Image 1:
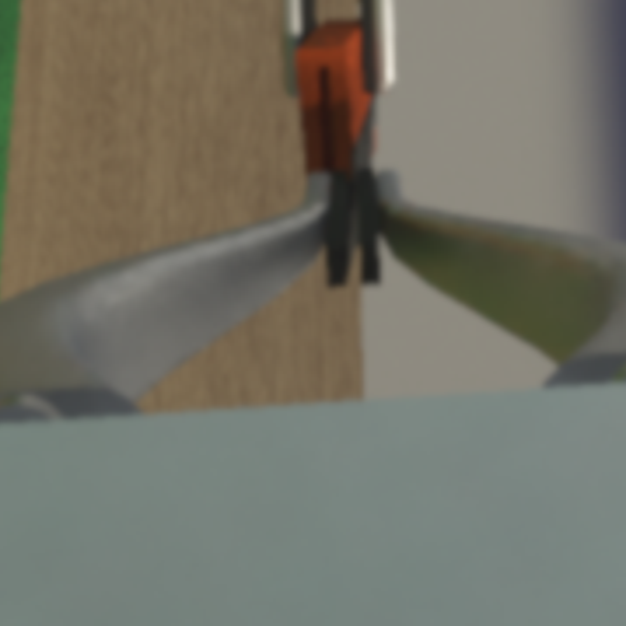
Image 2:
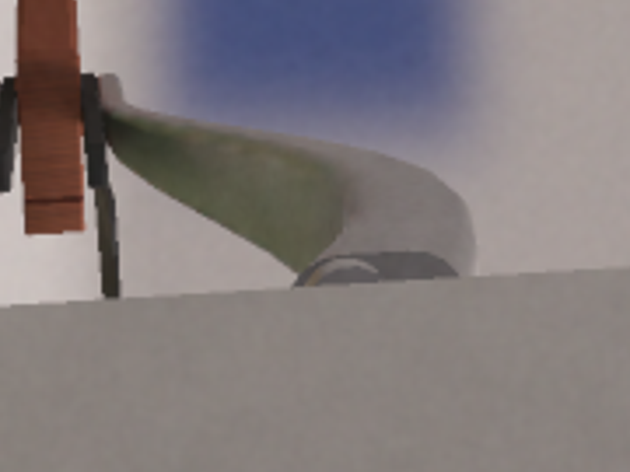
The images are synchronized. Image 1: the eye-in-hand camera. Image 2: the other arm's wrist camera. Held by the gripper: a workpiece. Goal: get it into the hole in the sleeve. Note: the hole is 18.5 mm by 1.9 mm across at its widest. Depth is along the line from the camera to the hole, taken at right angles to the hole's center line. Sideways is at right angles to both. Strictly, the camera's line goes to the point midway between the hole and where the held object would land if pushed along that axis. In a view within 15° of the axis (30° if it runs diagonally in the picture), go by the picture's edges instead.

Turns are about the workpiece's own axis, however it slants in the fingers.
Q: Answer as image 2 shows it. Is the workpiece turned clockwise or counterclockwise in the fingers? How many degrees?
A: Counterclockwise, 6 degrees

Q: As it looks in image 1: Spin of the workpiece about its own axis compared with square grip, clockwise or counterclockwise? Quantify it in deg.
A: Clockwise, 6 degrees

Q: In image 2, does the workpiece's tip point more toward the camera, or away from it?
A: Toward
